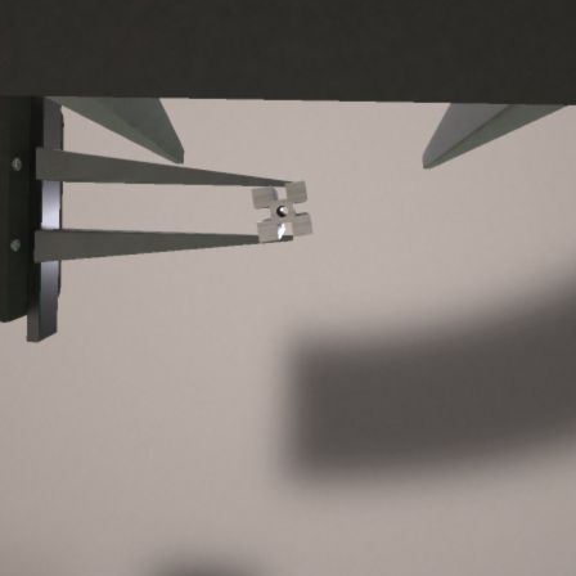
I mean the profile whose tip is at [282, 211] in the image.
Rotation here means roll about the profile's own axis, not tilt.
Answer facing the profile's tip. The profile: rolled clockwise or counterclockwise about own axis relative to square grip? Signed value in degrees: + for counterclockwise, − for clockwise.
+11
